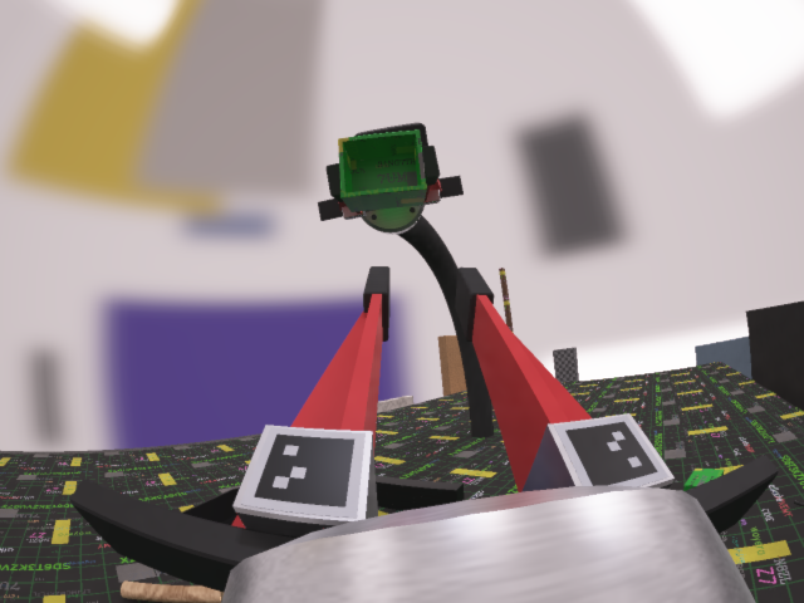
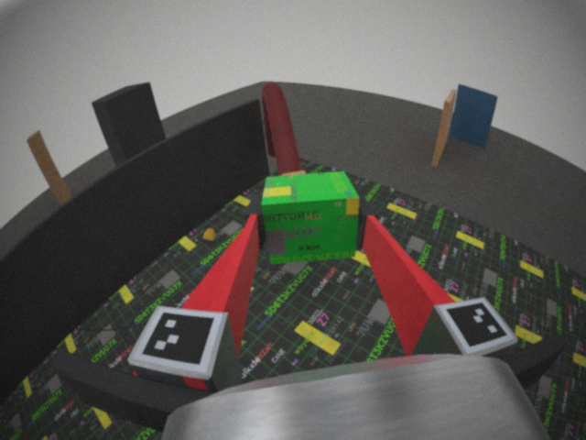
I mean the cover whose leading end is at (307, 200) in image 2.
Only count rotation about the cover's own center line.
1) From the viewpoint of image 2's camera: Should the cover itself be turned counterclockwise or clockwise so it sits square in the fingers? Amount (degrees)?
5° clockwise

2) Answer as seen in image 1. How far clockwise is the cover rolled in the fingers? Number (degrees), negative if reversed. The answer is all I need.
5

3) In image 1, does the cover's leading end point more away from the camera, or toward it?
Toward
